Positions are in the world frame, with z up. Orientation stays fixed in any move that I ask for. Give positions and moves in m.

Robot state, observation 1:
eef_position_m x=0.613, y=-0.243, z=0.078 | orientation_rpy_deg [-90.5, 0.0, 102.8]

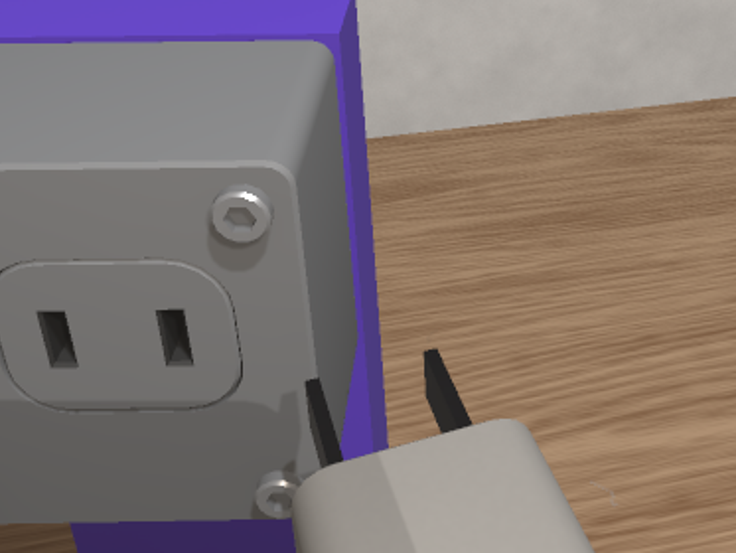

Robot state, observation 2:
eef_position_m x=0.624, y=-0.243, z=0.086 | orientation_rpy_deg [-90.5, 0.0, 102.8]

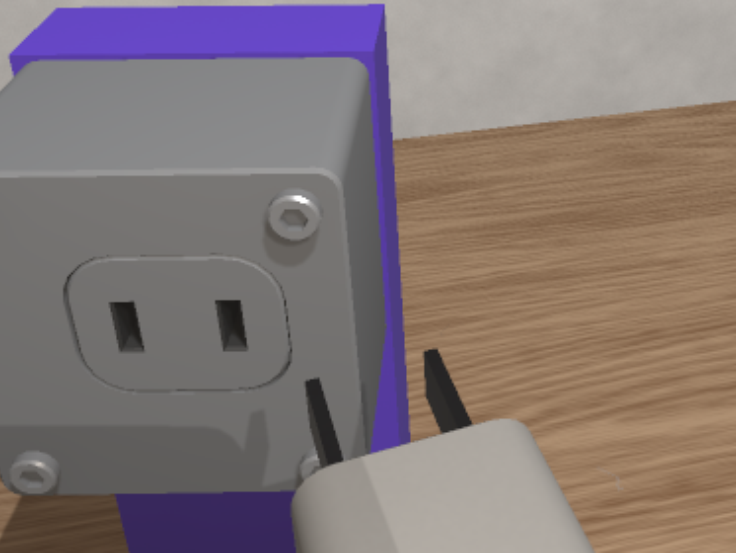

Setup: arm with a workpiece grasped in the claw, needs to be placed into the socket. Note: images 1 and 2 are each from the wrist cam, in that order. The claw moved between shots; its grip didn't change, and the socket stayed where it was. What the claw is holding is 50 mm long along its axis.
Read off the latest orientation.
[-90.5, 0.0, 102.8]
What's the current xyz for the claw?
x=0.624, y=-0.243, z=0.086
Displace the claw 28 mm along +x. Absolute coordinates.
x=0.652, y=-0.243, z=0.086
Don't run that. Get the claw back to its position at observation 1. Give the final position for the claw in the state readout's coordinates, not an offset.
x=0.613, y=-0.243, z=0.078
